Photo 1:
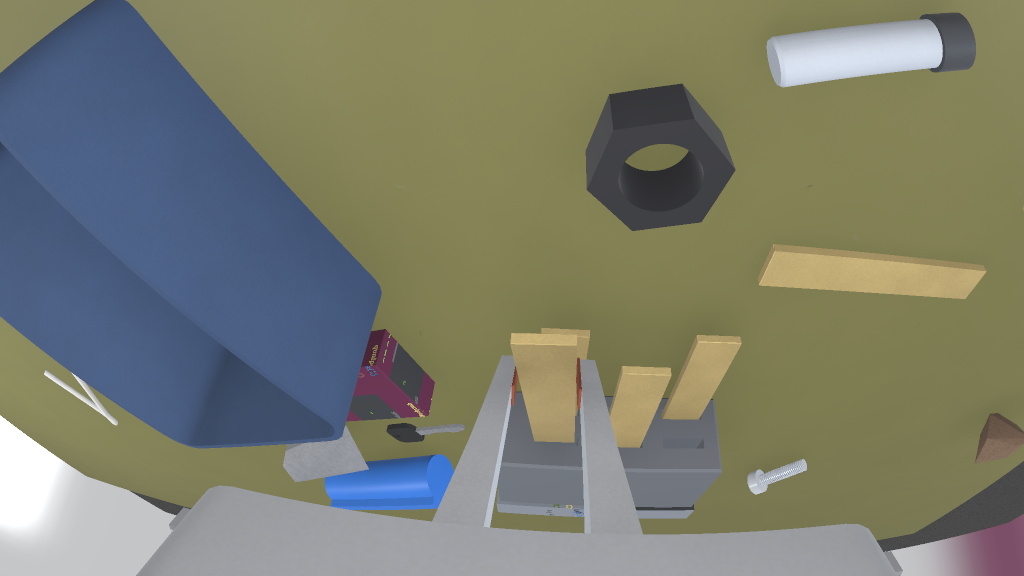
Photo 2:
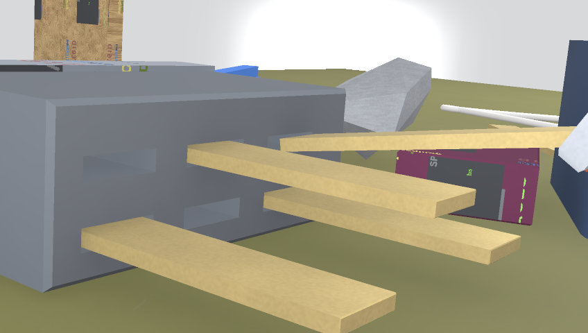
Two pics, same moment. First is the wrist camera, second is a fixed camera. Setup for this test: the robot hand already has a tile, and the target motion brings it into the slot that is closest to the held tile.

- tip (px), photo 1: [554, 438]
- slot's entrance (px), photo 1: [556, 439]
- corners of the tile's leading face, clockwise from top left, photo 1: [534, 434], [574, 435], [574, 442], [534, 441]
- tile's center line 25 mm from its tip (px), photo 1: [552, 422]
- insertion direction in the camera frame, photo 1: [0.03, 0.64, 0.77]
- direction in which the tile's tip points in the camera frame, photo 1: [0.10, 0.51, 0.85]
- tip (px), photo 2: [298, 142]
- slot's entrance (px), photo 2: [290, 143]
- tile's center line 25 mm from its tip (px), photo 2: [386, 140]
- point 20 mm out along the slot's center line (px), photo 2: [356, 155]
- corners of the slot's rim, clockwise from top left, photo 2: [268, 136], [312, 131], [311, 150], [266, 156]
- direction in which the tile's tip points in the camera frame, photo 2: [-0.83, 0.00, 0.55]
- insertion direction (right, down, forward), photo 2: [-0.79, -0.17, 0.58]
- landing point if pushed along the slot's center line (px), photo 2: [292, 141]
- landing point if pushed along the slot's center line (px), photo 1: [554, 440]

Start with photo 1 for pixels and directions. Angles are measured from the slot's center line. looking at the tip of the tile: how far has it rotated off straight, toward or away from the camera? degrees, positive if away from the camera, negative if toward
+10°

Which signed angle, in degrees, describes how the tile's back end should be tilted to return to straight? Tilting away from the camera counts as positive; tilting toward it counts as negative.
+10°

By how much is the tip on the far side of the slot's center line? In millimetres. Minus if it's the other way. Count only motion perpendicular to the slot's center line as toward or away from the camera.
-0.5

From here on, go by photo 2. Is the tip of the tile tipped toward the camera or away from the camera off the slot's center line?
toward
